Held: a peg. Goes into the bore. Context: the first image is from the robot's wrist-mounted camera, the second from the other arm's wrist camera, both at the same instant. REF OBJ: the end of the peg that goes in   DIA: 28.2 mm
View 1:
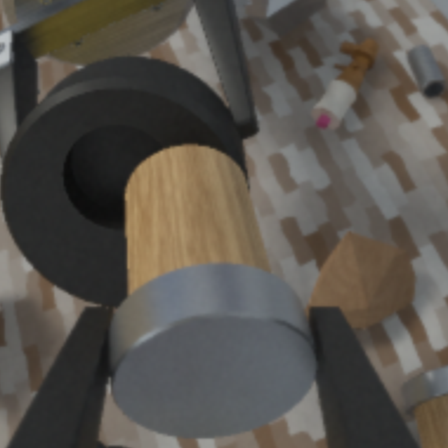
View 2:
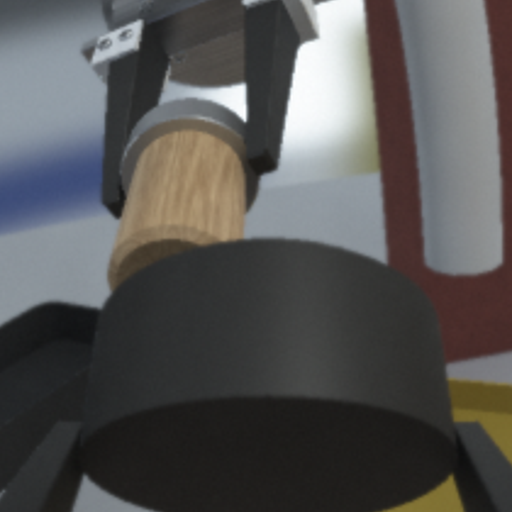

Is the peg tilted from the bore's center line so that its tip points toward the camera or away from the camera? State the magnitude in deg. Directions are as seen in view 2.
Toward, 15°
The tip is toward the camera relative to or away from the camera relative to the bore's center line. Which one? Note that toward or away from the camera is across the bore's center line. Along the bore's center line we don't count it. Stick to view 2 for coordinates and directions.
Away
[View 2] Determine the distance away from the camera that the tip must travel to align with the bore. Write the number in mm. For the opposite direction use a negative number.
-7.1
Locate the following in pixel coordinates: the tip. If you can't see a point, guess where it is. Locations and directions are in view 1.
[185, 191]
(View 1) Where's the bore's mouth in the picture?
[118, 179]
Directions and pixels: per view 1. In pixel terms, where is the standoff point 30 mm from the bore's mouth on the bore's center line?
[99, 233]
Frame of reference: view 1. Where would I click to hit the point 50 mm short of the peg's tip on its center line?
[212, 362]
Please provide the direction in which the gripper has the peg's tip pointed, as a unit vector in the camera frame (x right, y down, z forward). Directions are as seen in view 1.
[-0.12, -0.62, 0.77]
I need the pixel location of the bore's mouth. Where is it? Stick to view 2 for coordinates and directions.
[254, 319]
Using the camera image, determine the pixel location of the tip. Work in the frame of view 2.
[174, 287]
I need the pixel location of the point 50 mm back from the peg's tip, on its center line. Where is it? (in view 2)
[191, 166]
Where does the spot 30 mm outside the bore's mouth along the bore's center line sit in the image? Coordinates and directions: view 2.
[256, 199]
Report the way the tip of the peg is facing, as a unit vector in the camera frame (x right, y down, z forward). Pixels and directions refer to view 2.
[0.02, 0.67, -0.74]
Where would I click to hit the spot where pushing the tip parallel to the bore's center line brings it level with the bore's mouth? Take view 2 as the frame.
[169, 334]
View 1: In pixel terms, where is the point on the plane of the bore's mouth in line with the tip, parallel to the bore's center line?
[187, 174]
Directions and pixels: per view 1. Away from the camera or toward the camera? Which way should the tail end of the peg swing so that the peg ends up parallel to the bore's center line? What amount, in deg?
Toward, 12°
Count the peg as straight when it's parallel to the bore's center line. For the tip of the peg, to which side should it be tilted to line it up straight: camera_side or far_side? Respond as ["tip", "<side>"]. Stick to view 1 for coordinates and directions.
["tip", "far_side"]
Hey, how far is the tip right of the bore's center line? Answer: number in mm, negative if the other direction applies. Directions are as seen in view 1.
16.6
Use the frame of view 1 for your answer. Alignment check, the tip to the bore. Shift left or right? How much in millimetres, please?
Left, 16.6 mm
